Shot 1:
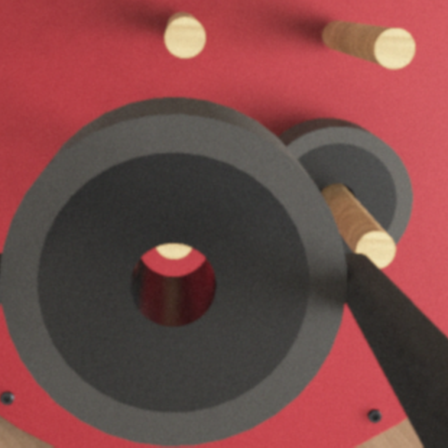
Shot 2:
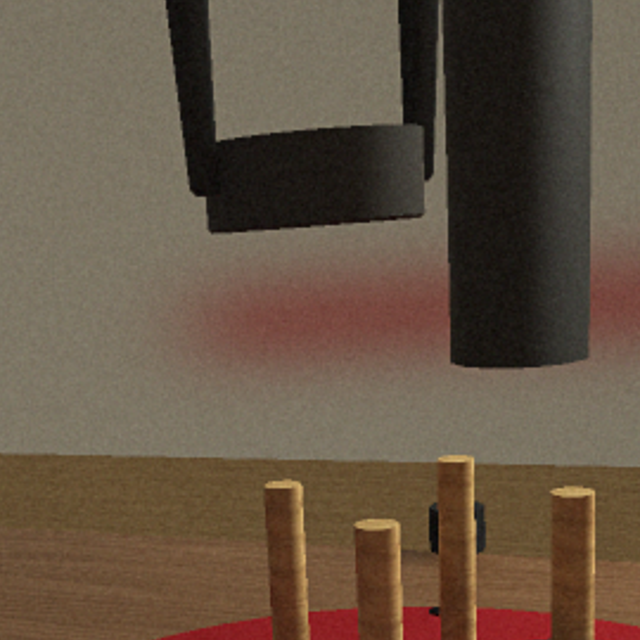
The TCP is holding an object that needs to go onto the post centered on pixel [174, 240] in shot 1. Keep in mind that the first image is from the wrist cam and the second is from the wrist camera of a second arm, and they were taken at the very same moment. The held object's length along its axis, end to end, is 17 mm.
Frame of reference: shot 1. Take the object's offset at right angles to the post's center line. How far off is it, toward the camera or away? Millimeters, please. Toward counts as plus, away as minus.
+20 mm
